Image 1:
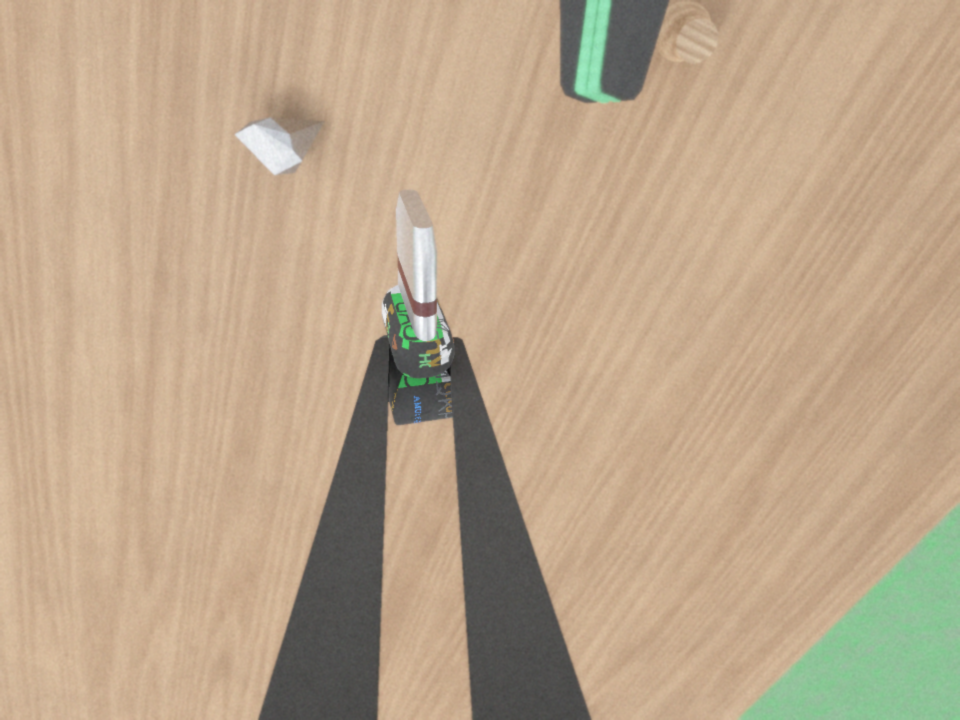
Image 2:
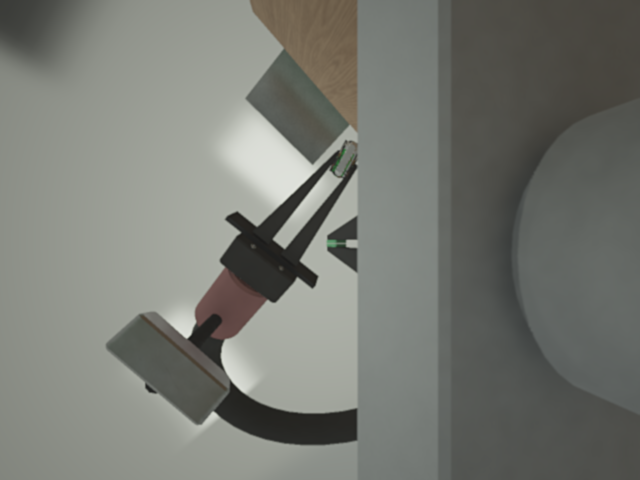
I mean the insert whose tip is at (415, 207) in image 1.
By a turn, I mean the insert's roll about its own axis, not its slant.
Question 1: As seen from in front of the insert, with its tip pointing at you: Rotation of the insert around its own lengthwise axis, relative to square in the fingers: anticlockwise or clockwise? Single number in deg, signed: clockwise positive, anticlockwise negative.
-10.6

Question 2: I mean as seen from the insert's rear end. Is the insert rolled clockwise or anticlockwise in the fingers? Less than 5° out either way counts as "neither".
clockwise

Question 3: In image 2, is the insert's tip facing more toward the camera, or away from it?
toward

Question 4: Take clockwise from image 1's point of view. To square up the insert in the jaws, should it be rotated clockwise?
yes

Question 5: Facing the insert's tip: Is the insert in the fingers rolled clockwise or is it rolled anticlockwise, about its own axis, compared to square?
anticlockwise
